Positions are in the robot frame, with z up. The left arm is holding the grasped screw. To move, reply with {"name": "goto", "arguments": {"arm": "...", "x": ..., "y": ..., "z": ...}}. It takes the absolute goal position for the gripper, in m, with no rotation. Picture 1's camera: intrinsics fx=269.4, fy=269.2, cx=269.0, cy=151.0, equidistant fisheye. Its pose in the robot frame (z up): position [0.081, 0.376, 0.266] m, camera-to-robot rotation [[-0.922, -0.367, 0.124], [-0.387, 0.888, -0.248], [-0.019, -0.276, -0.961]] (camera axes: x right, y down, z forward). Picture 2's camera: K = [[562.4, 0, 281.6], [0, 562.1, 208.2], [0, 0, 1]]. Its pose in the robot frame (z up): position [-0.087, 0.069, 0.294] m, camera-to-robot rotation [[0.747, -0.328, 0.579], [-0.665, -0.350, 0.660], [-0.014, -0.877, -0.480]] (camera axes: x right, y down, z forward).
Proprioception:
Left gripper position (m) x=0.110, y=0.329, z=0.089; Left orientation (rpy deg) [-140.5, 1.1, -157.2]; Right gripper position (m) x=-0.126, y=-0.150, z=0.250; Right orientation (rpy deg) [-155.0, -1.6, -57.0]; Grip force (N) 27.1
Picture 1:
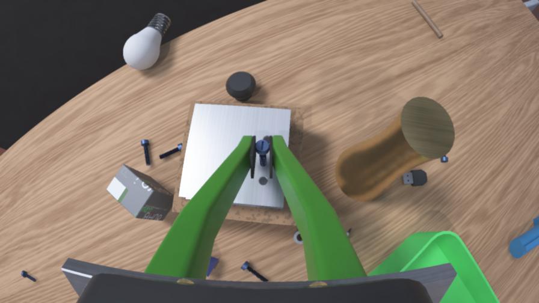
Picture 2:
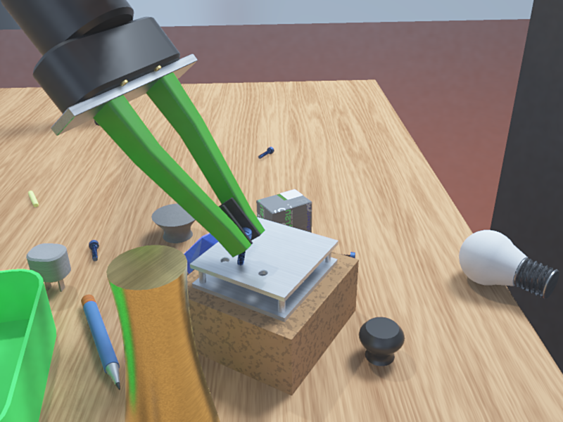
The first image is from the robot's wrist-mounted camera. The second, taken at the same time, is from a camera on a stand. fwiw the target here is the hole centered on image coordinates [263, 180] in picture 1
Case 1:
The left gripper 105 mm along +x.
{"name": "goto", "arguments": {"arm": "left", "x": 0.215, "y": 0.329, "z": 0.089}}
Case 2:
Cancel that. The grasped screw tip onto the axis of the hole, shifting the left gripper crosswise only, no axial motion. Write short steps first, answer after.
Now at x=0.110, y=0.329, z=0.089
Move by x=-0.005, y=0.012, z=0.000
x: 0.110 - 0.005 = 0.105
y: 0.329 + 0.012 = 0.341
z: 0.089 + 0.000 = 0.089
So: {"name": "goto", "arguments": {"arm": "left", "x": 0.105, "y": 0.341, "z": 0.089}}
